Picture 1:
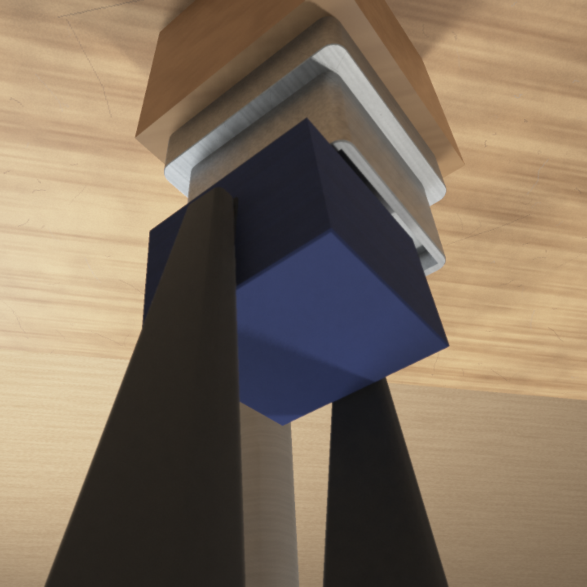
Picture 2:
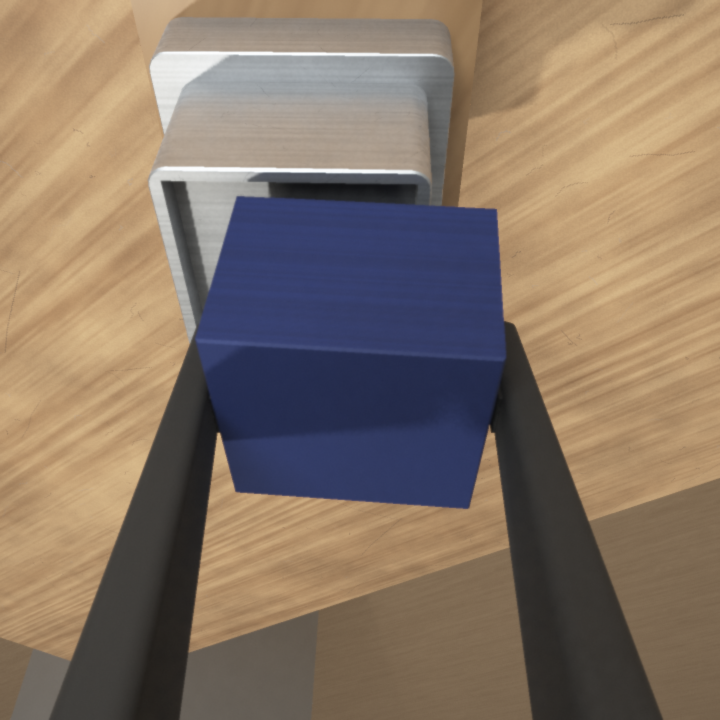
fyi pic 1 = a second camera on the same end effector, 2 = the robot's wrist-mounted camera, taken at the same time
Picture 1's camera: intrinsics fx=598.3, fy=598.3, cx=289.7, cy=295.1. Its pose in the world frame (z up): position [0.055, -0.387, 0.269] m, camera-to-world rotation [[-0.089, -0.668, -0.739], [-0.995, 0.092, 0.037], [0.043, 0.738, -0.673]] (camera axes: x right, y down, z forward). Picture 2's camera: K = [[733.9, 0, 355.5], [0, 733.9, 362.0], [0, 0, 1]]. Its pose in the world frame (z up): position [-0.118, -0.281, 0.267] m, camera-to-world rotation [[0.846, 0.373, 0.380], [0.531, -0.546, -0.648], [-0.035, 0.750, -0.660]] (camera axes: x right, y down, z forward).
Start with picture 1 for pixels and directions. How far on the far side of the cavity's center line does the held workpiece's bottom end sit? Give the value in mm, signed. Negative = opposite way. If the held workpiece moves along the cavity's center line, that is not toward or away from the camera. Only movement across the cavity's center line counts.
-13.4

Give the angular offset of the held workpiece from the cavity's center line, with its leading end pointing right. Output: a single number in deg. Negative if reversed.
-3

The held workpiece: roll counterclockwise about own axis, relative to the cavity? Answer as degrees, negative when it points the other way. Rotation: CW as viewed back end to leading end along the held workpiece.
0

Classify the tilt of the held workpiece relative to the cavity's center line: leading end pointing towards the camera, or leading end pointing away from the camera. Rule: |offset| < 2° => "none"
none
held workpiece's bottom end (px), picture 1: [285, 233]
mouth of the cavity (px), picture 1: [317, 255]
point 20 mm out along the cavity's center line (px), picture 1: [322, 305]
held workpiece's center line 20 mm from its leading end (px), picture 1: [293, 286]
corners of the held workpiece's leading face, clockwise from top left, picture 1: [149, 229], [306, 116], [412, 238], [271, 318]
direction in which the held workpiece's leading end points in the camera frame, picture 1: [-0.10, -0.74, 0.66]
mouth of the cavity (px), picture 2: [297, 278]
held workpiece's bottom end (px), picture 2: [364, 292]
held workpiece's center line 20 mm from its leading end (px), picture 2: [358, 359]
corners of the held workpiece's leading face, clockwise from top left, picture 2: [237, 194], [496, 207], [466, 371], [263, 358]
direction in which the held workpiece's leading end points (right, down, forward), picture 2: [0.08, -0.77, 0.63]
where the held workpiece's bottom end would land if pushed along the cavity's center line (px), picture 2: [365, 280]
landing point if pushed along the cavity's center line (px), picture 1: [285, 224]

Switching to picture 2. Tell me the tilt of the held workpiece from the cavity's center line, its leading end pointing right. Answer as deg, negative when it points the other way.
2
